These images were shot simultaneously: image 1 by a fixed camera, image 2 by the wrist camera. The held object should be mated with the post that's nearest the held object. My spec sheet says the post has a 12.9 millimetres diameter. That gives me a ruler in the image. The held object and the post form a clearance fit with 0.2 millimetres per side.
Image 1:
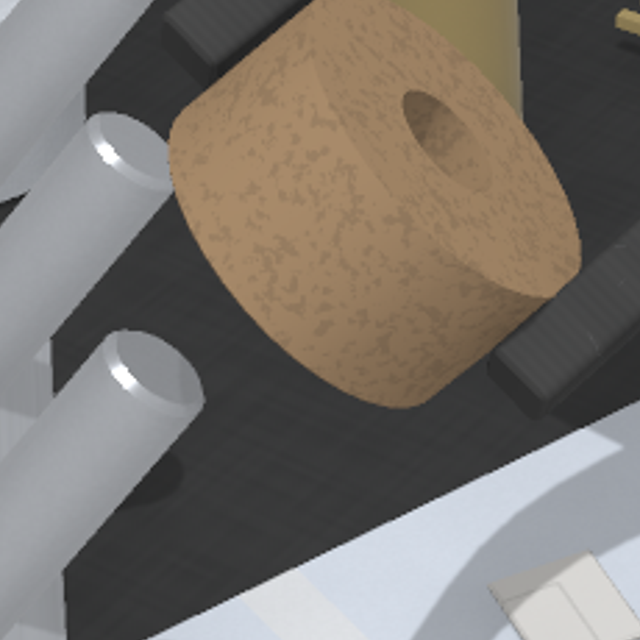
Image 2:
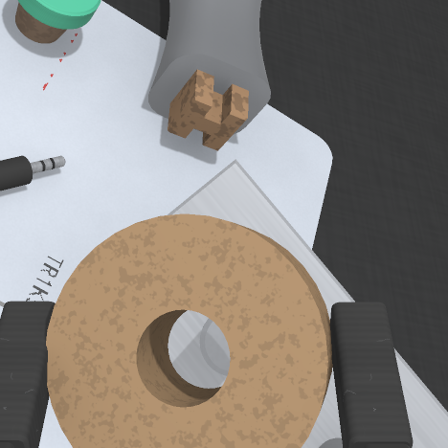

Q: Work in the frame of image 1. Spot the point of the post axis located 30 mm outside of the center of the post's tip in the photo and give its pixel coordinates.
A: [323, 176]
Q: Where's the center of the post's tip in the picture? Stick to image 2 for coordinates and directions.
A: [234, 341]
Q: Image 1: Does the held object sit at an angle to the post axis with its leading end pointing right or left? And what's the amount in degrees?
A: left, 9°
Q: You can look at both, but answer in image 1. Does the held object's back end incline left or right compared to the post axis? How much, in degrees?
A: right, 9°
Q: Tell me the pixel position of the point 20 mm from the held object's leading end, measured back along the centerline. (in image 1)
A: [444, 144]
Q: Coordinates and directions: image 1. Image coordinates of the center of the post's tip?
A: [159, 367]
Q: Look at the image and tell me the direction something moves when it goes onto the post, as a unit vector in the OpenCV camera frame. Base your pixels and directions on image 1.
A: [-0.66, 0.69, 0.30]
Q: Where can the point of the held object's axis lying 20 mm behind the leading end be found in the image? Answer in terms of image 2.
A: [183, 357]
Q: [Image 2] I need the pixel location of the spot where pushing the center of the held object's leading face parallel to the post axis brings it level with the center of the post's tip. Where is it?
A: [210, 341]
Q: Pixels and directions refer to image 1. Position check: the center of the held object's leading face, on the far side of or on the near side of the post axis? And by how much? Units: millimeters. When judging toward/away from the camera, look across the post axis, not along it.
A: near side, 1.1 mm
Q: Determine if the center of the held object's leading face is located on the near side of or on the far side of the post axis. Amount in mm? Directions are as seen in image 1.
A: near side, 1.1 mm
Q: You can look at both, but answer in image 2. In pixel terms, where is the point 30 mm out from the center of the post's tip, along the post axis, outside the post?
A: [235, 348]
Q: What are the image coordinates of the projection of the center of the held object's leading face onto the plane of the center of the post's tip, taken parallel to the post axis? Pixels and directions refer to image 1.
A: [186, 395]
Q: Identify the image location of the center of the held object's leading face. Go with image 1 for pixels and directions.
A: [308, 254]
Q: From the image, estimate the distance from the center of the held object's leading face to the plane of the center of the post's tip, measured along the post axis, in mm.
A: 22.4 mm
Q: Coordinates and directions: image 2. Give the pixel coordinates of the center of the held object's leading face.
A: [208, 346]
